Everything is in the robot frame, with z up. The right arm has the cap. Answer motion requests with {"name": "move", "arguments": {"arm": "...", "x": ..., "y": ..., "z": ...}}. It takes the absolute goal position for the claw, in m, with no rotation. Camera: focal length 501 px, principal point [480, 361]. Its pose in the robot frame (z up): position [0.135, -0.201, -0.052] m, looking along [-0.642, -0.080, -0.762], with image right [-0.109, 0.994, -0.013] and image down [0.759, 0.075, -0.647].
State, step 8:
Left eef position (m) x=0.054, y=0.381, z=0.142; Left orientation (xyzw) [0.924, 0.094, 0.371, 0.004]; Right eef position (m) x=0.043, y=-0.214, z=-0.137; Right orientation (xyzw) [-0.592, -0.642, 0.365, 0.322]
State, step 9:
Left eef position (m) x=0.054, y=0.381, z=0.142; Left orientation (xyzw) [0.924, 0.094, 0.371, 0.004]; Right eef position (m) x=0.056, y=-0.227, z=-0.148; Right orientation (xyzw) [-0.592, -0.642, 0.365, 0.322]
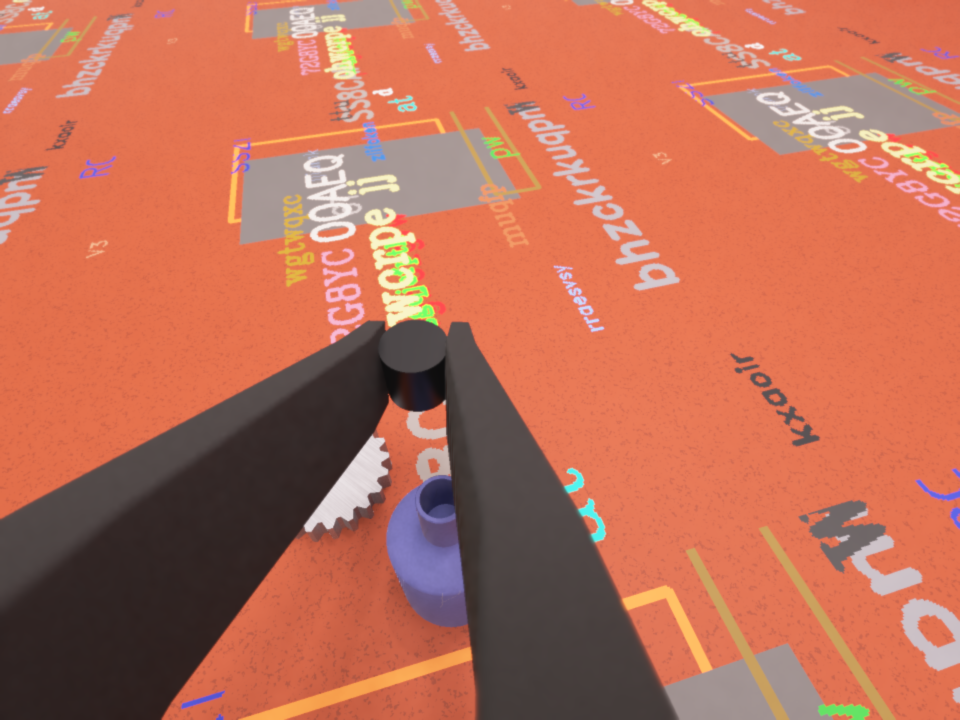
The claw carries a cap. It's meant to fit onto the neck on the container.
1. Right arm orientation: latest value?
[-0.592, -0.642, 0.365, 0.322]

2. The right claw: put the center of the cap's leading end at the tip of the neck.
{"name": "move", "arguments": {"arm": "right", "x": 0.084, "y": -0.217, "z": -0.150}}
